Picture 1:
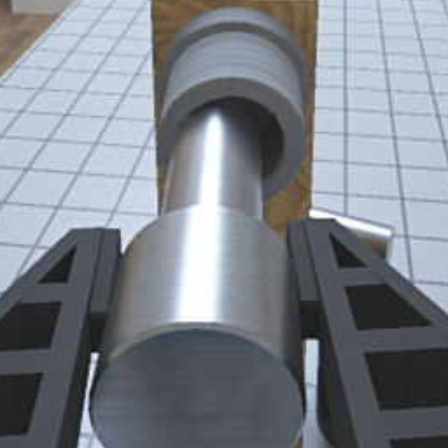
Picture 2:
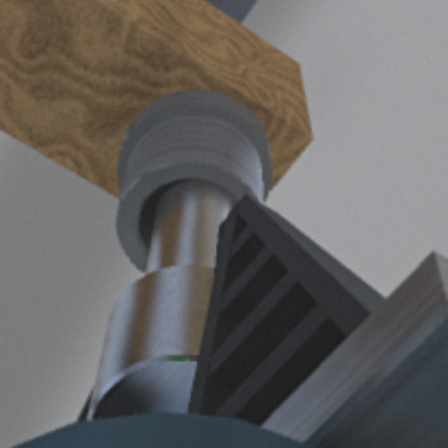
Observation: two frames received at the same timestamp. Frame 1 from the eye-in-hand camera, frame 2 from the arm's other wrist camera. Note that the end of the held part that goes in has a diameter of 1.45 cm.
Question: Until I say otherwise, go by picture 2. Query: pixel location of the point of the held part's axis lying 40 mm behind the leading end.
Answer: (186, 384)
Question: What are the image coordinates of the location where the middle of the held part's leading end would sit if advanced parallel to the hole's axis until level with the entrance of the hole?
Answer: (198, 217)
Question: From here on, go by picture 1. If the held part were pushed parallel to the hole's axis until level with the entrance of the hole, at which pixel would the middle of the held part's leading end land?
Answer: (217, 145)
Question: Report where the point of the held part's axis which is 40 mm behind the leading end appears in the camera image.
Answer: (202, 345)
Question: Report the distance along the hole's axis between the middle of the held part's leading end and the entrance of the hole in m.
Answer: 0.000 m
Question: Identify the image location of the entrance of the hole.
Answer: (231, 145)
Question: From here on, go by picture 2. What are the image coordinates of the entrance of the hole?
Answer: (190, 227)
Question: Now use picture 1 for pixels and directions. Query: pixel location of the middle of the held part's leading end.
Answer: (217, 146)
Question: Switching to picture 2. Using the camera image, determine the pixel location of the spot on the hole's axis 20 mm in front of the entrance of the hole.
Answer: (184, 299)
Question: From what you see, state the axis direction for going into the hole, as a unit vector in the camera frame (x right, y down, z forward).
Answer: [-0.04, -0.37, 0.93]
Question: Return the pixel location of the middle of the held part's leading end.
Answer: (198, 217)
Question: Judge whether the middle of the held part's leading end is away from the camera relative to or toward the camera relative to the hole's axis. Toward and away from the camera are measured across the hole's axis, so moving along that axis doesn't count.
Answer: Toward
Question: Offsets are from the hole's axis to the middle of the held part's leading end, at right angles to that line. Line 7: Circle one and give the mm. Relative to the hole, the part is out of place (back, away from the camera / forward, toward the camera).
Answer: Forward, toward the camera, 2 mm
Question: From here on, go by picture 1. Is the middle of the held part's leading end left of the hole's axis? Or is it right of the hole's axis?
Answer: Left
